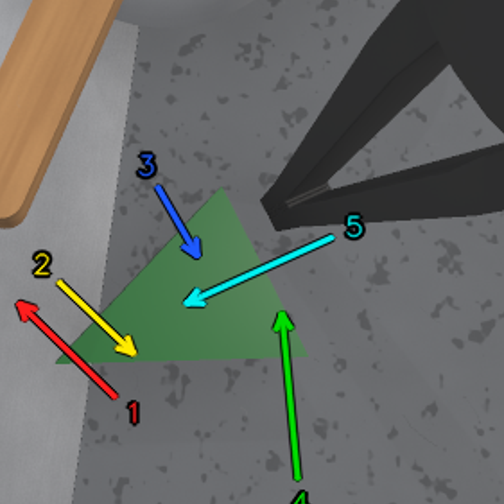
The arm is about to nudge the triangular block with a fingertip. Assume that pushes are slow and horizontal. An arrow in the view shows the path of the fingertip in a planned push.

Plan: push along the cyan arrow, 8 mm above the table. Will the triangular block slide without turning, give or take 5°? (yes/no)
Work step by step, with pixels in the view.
The push goes from [331, 237] to [187, 302].
In the view, it goes mostly left.
The center of mass is at [186, 302].
The push's line passes through the center of mass.
Pushing left, through the center of mass, slides it with almost no turn.
Answer: yes
